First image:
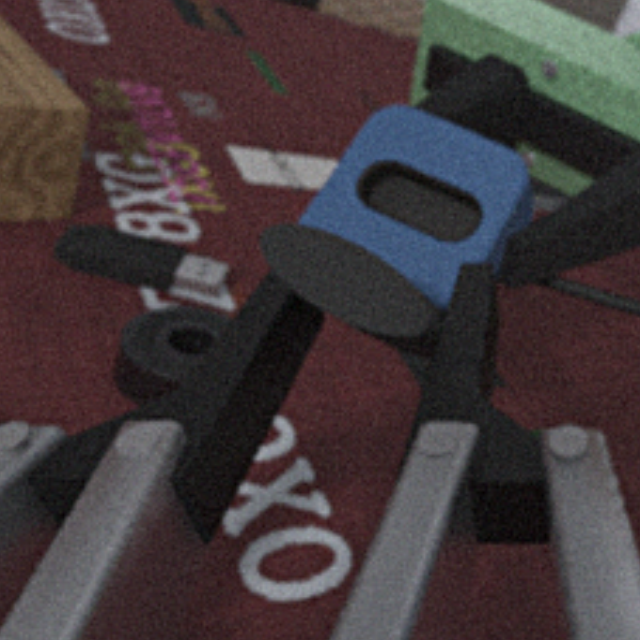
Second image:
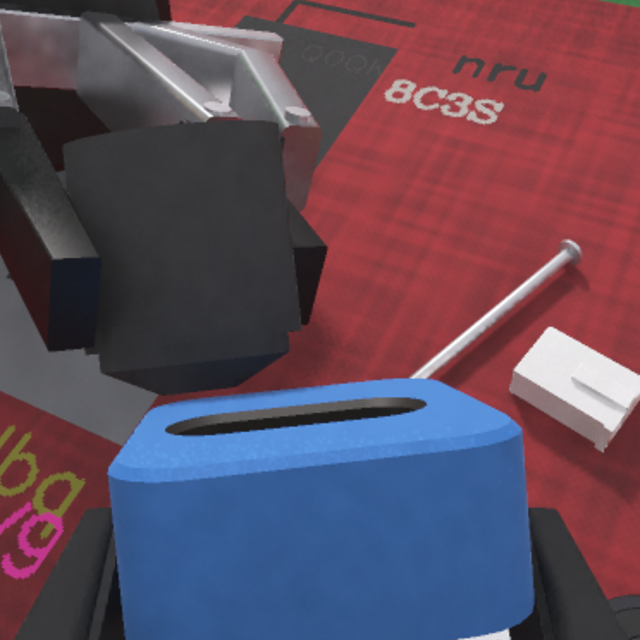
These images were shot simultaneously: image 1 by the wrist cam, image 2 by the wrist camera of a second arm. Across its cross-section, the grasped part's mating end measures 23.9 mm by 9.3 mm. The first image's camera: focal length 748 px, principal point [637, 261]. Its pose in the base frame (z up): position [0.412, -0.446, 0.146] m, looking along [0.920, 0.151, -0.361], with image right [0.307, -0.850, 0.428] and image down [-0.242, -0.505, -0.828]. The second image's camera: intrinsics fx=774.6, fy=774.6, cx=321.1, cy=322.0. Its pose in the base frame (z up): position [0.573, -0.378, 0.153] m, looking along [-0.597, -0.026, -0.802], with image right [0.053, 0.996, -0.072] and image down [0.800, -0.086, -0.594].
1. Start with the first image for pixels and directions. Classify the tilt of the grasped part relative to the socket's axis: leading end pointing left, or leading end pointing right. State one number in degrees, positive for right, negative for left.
1

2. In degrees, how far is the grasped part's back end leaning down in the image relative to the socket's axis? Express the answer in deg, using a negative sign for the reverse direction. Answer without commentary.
5

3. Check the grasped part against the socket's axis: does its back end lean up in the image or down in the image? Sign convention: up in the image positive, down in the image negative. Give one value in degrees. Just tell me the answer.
-5

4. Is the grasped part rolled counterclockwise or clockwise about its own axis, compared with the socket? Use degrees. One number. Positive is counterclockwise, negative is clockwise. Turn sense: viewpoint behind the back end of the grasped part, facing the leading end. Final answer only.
-4

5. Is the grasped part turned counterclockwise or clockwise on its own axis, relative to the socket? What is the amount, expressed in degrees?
Clockwise, 4°

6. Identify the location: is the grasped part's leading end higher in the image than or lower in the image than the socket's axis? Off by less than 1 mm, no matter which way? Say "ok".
Lower

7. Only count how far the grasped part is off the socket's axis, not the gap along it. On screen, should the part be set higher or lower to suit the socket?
higher

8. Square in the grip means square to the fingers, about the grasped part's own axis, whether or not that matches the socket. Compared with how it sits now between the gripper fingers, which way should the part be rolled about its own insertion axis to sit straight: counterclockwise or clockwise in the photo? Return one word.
counterclockwise

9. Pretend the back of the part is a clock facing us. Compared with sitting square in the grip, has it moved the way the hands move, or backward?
It has moved the way the hands move, 29°.
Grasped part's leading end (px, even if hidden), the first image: [407, 323]
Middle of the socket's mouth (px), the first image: [419, 200]
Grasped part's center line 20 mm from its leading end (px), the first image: [372, 299]
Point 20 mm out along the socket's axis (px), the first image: [391, 149]
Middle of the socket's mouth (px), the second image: [297, 415]
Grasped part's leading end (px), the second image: [199, 390]
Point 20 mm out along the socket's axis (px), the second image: [279, 213]
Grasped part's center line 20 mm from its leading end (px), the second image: [182, 234]
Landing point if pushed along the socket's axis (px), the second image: [199, 393]
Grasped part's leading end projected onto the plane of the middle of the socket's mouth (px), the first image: [408, 324]
